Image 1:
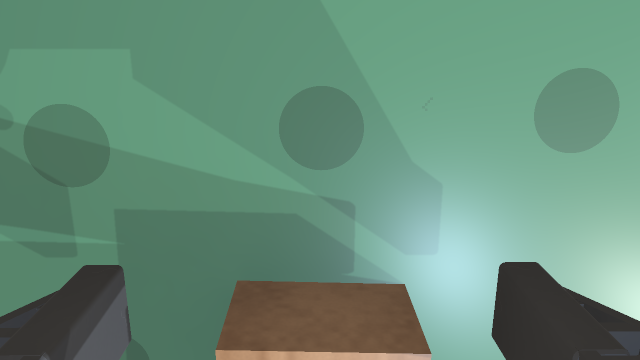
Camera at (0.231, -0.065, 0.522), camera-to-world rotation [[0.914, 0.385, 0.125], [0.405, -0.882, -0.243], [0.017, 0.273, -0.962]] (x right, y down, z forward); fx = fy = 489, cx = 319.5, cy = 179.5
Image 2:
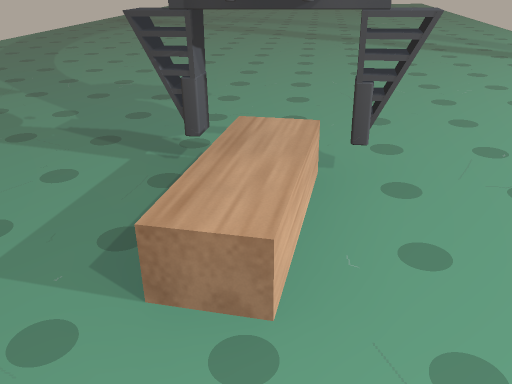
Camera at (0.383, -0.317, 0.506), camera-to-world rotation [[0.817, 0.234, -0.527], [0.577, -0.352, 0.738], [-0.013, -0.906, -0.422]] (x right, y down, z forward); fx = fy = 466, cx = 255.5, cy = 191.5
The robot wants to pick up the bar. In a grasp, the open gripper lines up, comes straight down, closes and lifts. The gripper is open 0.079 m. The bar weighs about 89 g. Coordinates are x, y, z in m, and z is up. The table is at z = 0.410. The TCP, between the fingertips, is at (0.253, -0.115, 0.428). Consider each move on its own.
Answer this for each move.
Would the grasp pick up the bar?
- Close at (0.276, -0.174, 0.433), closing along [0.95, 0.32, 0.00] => Yes.
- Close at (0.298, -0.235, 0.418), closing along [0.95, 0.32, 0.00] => Yes.
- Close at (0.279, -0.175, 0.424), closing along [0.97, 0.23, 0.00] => Yes.
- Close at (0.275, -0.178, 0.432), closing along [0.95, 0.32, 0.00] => Yes.
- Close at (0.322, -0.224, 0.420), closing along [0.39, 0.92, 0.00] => No.
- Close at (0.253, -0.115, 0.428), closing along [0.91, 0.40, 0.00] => Yes.
